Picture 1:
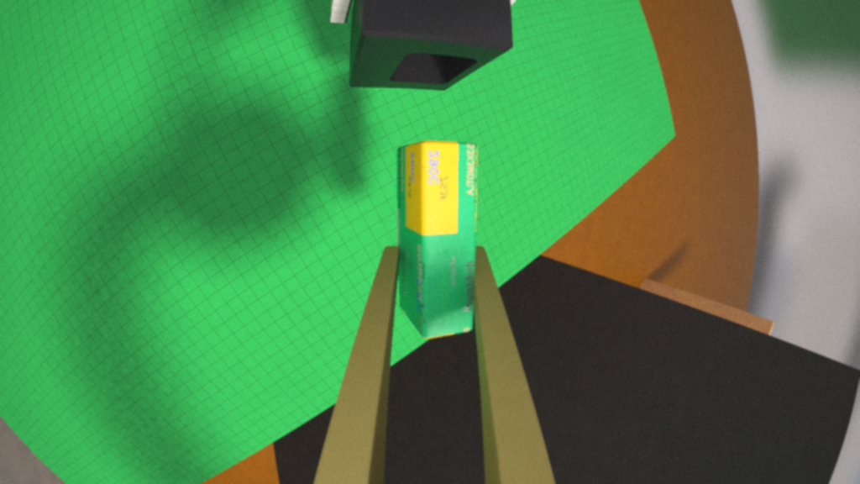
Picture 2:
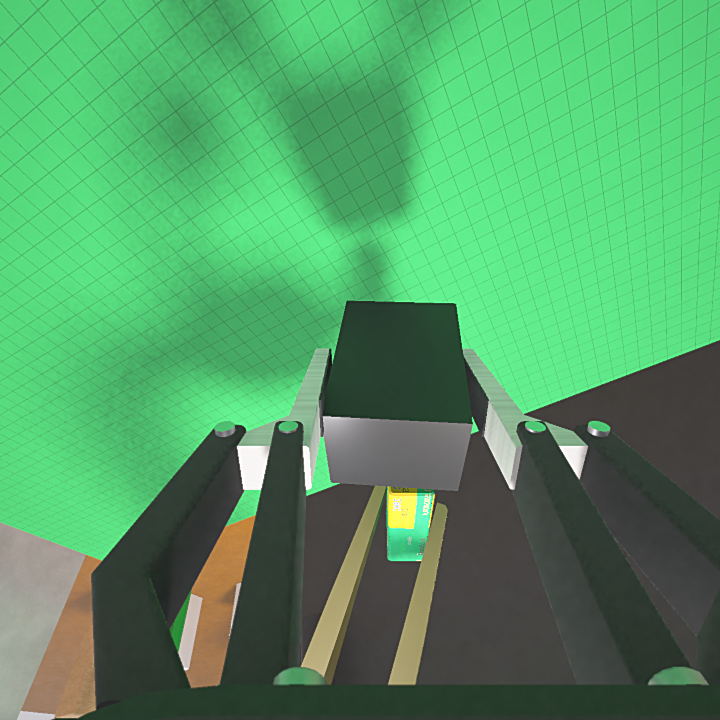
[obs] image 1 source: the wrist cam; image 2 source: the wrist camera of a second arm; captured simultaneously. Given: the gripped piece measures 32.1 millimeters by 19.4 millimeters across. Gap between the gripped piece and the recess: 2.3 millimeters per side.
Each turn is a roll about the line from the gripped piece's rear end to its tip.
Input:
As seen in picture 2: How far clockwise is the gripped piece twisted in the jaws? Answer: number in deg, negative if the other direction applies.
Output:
-21
